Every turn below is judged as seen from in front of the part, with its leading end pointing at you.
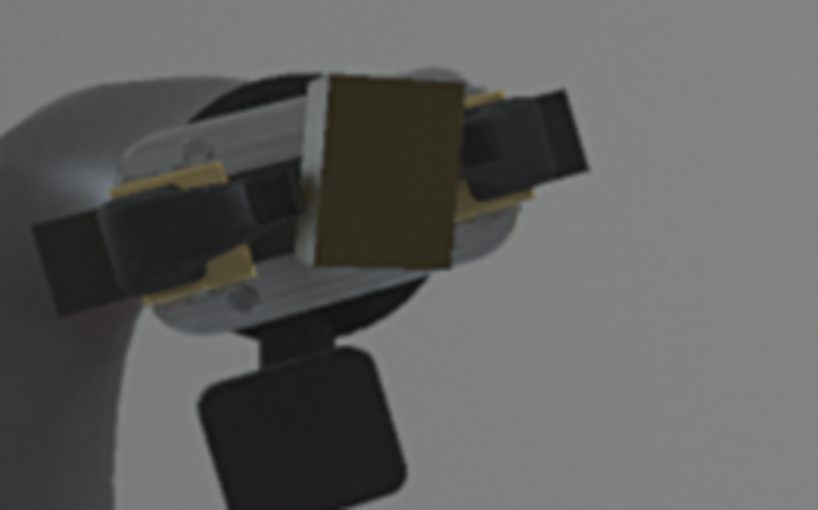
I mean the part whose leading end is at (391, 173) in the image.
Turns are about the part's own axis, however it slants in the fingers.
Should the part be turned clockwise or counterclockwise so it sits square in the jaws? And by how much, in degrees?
Counterclockwise, 19 degrees
